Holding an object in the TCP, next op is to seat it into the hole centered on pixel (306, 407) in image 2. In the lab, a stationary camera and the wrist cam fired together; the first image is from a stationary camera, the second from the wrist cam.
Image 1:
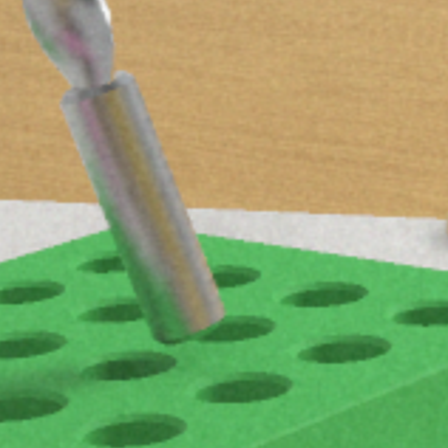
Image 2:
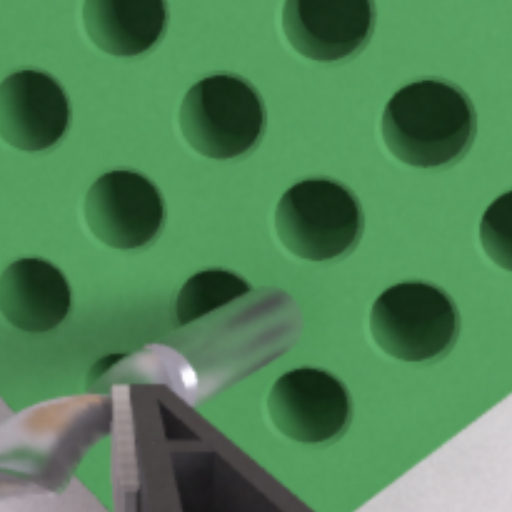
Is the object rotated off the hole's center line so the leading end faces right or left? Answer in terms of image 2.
Right
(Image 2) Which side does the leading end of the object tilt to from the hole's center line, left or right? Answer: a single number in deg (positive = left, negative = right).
-16.4
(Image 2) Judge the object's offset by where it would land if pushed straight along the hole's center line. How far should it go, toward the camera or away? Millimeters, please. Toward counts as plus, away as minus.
-13 mm
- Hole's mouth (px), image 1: (239, 387)
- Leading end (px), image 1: (192, 332)
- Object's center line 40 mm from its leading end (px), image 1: (81, 50)
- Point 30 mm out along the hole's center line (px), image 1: (224, 158)
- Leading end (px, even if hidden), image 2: (272, 319)
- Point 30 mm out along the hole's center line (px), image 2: (280, 489)
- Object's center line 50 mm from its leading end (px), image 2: (98, 419)
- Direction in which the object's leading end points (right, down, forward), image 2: [0.55, -0.26, 0.80]
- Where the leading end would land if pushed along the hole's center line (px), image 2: (276, 311)
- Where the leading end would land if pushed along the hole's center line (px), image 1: (194, 359)
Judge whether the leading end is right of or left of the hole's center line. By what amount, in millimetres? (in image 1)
Left, 6 mm
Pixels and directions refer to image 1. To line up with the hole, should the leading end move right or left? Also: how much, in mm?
Right, 6 mm
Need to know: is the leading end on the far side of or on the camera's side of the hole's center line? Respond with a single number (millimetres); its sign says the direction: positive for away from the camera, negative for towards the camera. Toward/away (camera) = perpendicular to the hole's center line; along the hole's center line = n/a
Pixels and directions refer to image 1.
15
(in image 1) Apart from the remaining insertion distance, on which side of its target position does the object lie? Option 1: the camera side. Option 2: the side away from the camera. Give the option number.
2
